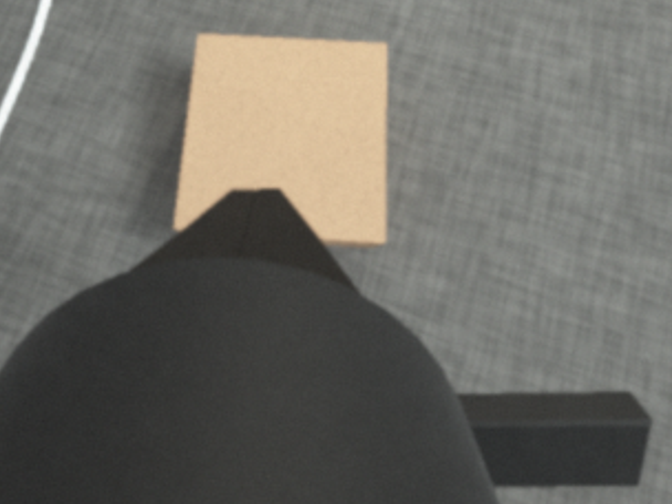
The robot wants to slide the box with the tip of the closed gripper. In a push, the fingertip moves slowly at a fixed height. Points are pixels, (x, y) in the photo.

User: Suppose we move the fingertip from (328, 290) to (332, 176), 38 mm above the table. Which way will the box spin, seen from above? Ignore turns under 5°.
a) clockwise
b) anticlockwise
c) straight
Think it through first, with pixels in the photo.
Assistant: In the photo, it goes mostly up.
The center of mass is at (286, 142). Projected to the push's height, it's at (285, 134).
The push's line passes right of the center of mass.
Pushing up, right of the center of mass, turns it counterclockwise.
Answer: b
